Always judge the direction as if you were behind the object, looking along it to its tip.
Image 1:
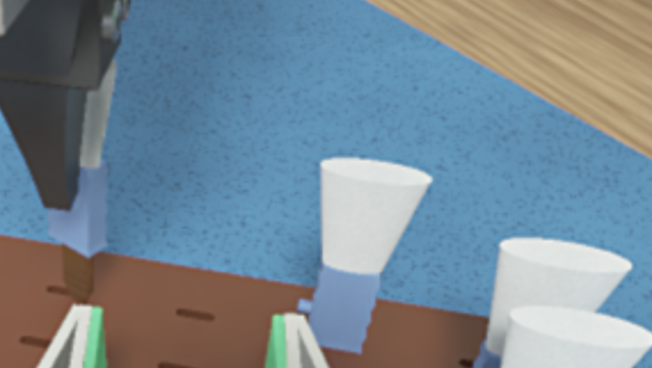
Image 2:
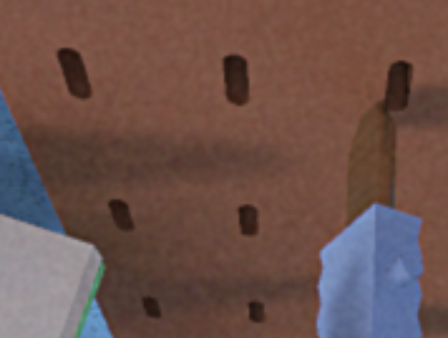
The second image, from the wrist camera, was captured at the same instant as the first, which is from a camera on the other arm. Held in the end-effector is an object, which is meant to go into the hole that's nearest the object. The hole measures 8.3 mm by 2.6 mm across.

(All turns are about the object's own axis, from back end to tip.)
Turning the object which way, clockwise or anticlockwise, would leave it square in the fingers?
Anticlockwise
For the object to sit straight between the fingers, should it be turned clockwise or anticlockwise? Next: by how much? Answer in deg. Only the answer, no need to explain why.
Anticlockwise, 31°
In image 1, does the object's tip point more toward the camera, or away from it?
Away
